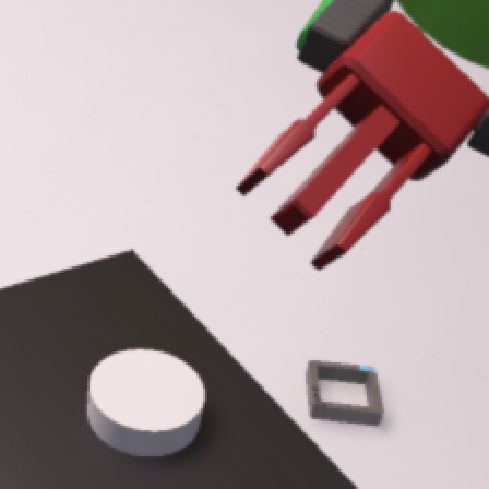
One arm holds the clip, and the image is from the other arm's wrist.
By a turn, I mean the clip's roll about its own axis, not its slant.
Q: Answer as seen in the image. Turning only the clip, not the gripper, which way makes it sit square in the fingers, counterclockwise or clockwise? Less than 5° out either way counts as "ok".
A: counterclockwise

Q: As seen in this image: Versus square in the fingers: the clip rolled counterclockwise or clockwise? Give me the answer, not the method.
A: clockwise

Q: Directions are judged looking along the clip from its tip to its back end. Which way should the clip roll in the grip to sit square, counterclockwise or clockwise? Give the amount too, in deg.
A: 20° counterclockwise
